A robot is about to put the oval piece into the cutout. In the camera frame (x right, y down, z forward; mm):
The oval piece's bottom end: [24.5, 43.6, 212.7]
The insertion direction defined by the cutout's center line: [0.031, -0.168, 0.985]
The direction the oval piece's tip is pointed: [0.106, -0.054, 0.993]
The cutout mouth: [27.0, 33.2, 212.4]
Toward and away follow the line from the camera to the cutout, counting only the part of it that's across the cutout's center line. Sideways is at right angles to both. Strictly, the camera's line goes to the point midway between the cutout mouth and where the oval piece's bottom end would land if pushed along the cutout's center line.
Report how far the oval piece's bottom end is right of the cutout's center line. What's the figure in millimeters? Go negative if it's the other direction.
-5.1
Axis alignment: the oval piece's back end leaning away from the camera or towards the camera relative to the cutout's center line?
towards
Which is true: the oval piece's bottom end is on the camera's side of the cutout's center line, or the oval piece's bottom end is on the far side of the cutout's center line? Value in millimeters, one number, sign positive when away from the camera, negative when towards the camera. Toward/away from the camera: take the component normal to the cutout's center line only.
9.3
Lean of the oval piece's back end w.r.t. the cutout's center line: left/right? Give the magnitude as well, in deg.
left, 3 degrees
